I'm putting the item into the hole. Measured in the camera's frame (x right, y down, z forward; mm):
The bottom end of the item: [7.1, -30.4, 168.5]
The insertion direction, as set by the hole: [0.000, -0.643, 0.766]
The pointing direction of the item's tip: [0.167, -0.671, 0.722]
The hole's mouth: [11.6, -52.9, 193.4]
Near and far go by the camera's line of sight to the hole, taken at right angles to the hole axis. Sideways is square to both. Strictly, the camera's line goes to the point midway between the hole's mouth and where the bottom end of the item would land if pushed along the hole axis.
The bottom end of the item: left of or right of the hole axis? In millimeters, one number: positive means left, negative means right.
4.7
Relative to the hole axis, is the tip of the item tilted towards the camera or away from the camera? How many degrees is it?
2° towards
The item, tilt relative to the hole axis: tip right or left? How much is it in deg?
10° right
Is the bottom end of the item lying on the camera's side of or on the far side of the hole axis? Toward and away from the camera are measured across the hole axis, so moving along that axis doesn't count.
Far side
